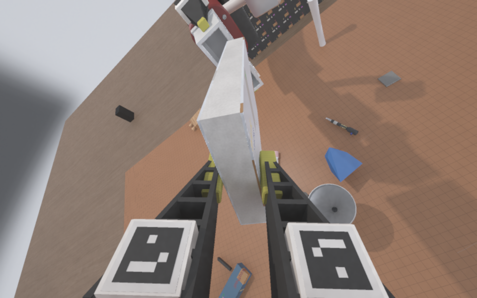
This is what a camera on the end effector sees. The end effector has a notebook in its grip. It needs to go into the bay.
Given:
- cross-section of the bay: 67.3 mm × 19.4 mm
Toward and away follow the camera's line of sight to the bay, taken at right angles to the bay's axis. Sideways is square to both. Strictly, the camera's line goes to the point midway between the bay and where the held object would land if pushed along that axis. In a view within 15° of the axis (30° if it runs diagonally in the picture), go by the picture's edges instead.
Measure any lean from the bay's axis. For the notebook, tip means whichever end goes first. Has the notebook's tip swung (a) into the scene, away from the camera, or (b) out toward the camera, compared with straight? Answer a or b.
a

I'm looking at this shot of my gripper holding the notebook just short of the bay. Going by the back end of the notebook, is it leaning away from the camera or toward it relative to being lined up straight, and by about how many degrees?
Toward the camera, 13.5°

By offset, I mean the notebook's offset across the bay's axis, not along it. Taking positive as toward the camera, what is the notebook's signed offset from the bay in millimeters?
-6.5 mm

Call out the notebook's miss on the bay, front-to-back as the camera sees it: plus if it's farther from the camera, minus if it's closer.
+6.5 mm

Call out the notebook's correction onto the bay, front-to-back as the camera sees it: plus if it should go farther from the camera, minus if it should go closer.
-6.5 mm

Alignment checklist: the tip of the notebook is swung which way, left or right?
right

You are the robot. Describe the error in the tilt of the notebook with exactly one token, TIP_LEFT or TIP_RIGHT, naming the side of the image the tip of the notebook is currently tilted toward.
TIP_RIGHT

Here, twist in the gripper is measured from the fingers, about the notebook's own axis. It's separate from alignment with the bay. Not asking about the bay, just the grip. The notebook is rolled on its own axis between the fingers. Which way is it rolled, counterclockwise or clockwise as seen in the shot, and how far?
Counterclockwise, 12.8°

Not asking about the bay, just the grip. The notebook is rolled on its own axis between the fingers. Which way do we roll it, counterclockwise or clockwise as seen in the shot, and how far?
Clockwise, 12.8°

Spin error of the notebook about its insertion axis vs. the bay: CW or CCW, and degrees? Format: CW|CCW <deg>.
CW 24.4

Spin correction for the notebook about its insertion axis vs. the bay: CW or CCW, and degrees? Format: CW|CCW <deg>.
CCW 24.4

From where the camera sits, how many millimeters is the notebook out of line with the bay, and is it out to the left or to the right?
3.0 mm, to the right

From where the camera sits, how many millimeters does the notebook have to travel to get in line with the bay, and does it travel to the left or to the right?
3.0 mm, to the left

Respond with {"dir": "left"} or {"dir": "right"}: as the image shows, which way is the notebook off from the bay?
{"dir": "right"}
